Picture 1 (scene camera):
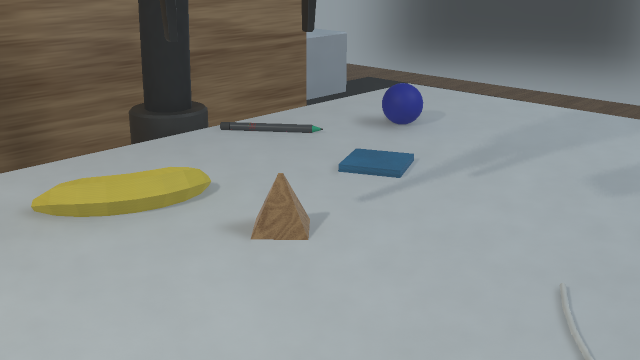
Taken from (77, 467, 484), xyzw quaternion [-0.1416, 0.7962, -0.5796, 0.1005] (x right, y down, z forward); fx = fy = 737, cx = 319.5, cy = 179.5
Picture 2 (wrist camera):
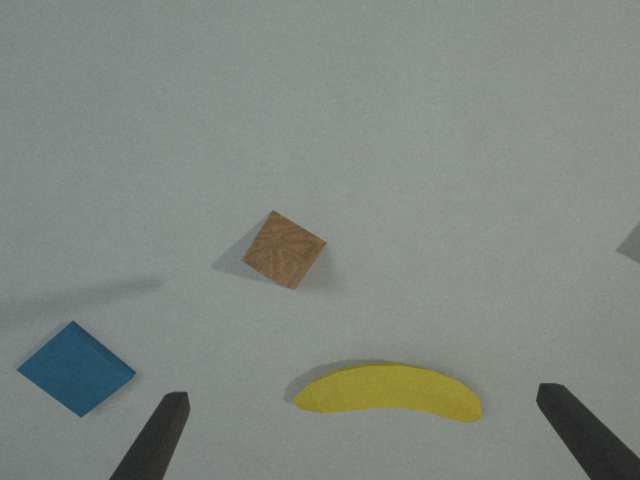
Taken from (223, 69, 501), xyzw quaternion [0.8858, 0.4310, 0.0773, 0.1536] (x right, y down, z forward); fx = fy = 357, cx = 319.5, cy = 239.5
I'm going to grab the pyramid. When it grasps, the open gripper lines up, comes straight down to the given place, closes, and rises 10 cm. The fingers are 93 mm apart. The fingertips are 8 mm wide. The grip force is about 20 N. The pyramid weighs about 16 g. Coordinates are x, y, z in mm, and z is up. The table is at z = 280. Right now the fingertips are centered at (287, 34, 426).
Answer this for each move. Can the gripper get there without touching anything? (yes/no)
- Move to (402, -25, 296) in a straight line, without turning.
no
